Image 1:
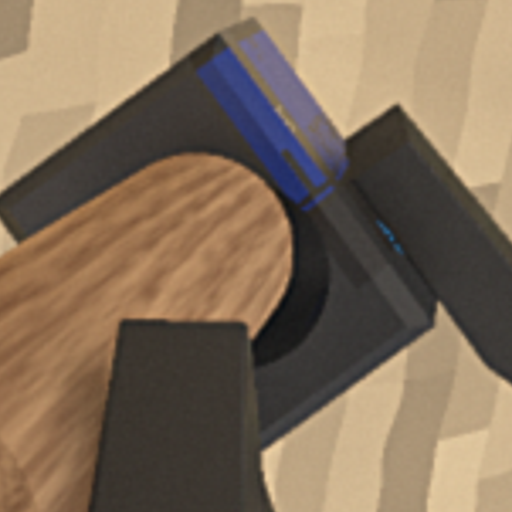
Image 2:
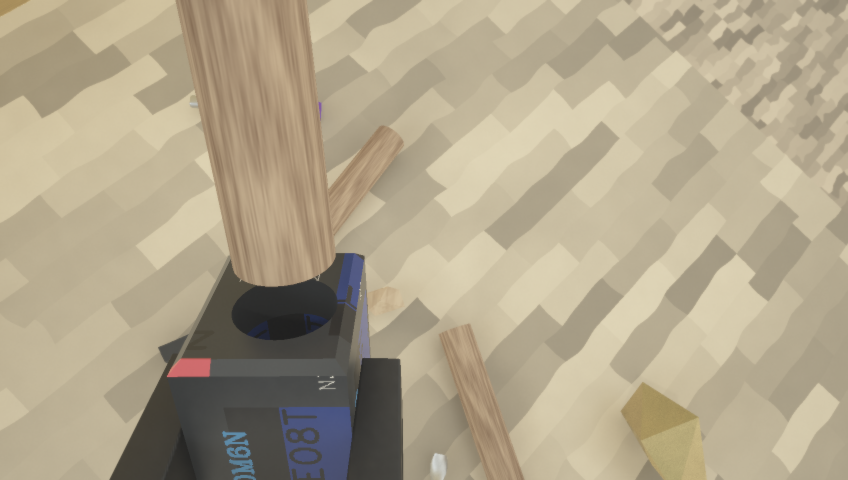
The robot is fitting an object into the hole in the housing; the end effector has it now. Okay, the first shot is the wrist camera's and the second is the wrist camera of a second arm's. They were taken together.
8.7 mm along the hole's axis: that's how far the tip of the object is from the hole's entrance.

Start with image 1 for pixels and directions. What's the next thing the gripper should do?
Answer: Shift the object 3.2 mm right and 4.2 mm down in the image. Then push it straight in.
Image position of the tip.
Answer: (196, 250)
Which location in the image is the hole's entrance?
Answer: (234, 274)
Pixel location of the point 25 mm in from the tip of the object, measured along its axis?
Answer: (152, 290)
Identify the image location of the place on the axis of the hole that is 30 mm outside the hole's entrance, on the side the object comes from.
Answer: (198, 326)
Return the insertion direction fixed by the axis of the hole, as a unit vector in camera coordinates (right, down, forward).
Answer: [0.03, -0.01, 1.00]
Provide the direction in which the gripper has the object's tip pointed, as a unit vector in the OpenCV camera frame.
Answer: [0.06, 0.00, 1.00]
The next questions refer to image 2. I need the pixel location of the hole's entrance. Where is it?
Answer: (285, 306)
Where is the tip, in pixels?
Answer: (284, 258)
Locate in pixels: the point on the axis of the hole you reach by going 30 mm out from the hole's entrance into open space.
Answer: (266, 177)
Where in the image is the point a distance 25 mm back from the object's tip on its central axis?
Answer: (266, 146)
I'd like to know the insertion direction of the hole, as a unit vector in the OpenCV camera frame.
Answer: [0.00, 0.86, 0.51]
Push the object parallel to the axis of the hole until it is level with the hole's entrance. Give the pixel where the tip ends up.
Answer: (289, 292)
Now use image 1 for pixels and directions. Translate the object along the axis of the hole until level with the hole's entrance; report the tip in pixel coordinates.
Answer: (206, 238)
